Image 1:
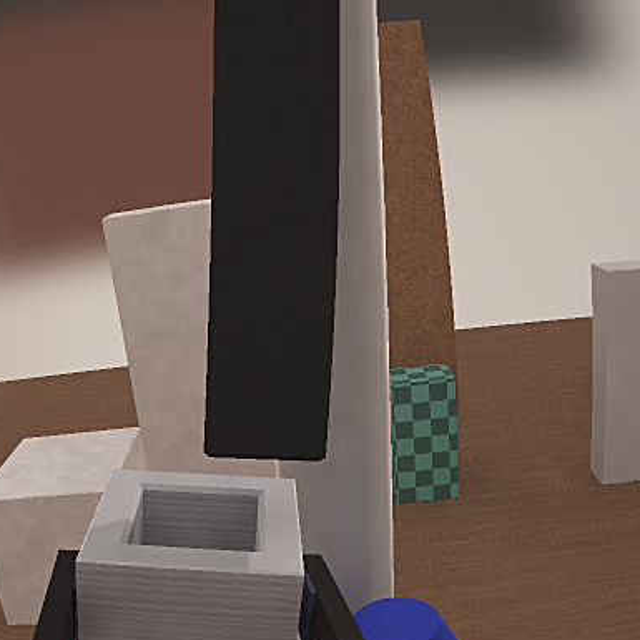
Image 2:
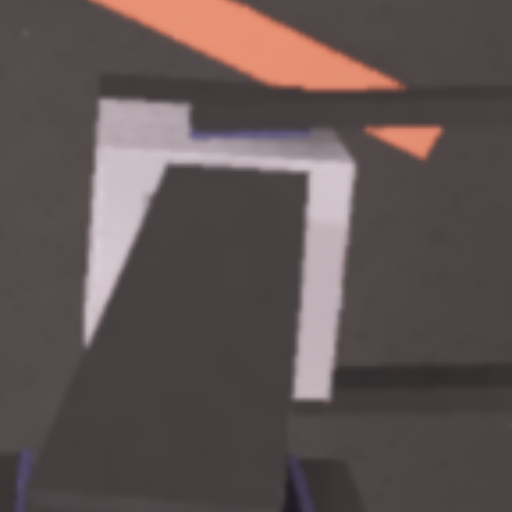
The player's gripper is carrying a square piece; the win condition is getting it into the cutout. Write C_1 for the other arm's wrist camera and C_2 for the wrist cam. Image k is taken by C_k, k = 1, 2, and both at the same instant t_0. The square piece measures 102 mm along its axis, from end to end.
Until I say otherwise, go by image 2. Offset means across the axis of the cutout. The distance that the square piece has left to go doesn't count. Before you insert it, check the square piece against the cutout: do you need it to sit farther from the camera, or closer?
Farther
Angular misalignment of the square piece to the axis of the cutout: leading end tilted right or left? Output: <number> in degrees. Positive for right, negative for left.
8
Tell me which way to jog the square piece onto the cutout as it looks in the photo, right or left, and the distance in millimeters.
Left, 3.6 millimeters
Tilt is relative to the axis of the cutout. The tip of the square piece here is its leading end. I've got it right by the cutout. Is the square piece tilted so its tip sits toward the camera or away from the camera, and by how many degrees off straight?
Tip away from the camera, 3°
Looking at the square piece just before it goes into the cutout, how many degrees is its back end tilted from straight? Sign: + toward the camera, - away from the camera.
+3°
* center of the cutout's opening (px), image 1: (197, 514)
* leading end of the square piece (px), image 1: (261, 446)
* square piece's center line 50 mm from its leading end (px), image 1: (272, 122)
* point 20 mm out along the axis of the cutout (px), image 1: (200, 398)
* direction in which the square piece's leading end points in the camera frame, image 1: [-0.02, 0.98, 0.21]
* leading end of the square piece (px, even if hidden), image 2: (235, 234)
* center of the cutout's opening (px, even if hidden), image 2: (219, 277)
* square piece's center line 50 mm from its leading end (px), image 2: (204, 370)
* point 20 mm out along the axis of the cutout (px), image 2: (231, 326)
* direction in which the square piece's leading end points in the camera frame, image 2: [0.19, -0.23, 0.95]
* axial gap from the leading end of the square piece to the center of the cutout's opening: 12.7 mm
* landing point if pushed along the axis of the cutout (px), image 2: (226, 207)
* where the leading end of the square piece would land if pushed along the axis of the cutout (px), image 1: (256, 518)
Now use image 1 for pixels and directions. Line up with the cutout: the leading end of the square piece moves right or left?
left
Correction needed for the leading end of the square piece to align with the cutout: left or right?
left
